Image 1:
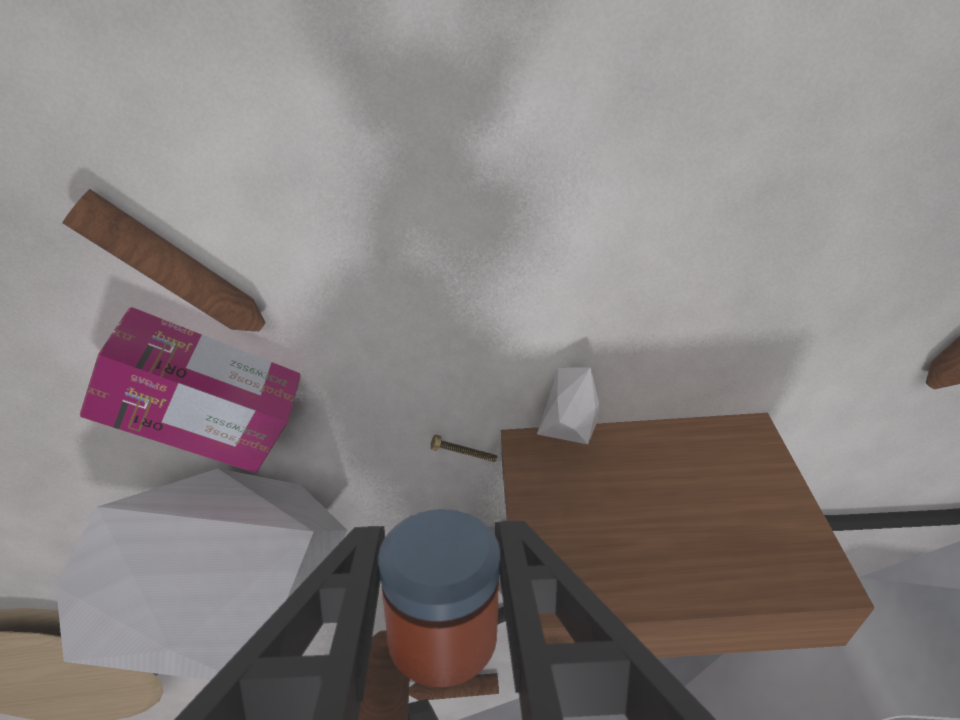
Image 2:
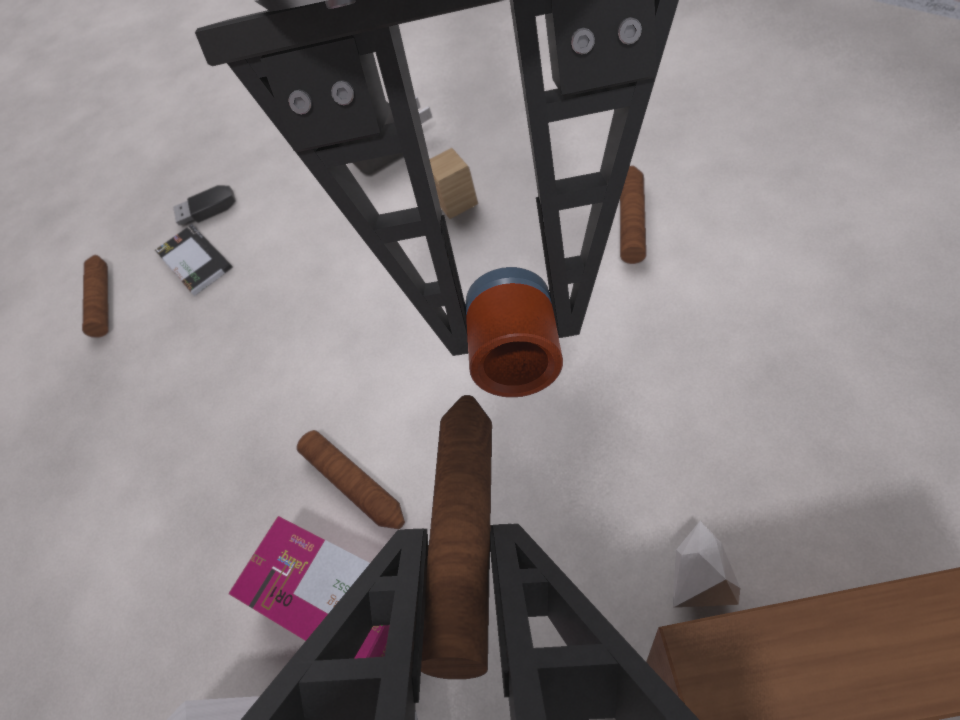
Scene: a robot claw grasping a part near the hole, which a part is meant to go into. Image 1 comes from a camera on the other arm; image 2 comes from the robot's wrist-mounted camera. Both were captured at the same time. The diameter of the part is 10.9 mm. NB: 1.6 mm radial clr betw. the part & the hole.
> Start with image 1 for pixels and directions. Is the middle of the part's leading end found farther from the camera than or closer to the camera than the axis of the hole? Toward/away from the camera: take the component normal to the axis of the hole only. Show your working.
Image 1: leading end at [383, 638], hole at [442, 635]
Image 2: leading end at [467, 400], hole at [516, 368]
Let g be the gap along the axis, d the offset away from image 1's camera, and s the offset to the right in image 1
s ≈ -11.1 mm
In image 1 it looks -0.2 mm out along the axis: 0.57 g - 0.82 d - 0.06 s = -0.2
In image 2 it looks 5.4 mm out along the axis: 0.74 g + 0.67 d + 0.03 s = 5.4
Solving: g = 4.2 mm, d = 4.0 mm
Final answer: farther
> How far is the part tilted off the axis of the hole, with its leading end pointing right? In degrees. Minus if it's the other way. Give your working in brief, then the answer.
Leading end at [383, 638]
20 mm back along its center line: [382, 699]
If it were straight, that would be at [390, 697]
The difference has a component of 7.9 px left
At about 4.89 px/mm, that's 7.9 / 4.89 = 1.6 mm
Its back end leans asin(1.6 / 20) = 5° that way, so its leading end points right
Final answer: 5
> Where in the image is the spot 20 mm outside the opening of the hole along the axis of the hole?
[445, 696]
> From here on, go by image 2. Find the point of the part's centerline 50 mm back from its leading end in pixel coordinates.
[454, 644]
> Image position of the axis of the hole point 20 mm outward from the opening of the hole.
[526, 445]
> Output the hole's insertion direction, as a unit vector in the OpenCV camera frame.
[-0.05, -0.73, 0.69]
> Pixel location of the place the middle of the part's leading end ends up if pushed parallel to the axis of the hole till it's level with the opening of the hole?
[466, 385]
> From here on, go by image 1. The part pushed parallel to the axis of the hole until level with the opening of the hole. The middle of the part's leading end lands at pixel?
[381, 624]
